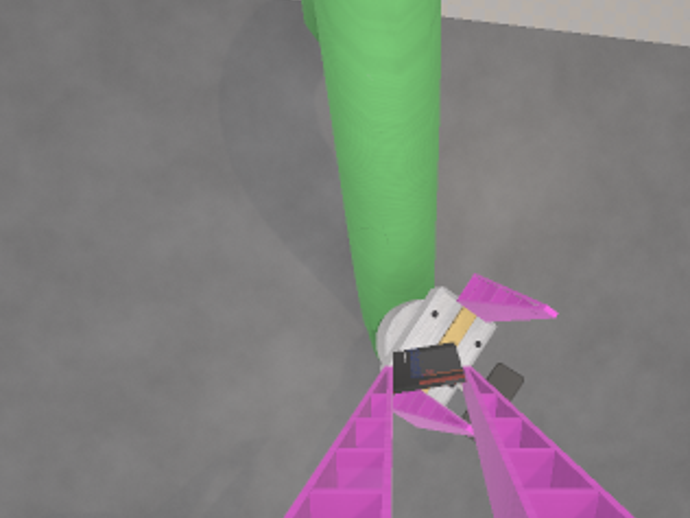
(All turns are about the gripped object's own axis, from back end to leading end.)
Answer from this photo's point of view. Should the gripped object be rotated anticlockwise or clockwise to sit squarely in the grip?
clockwise
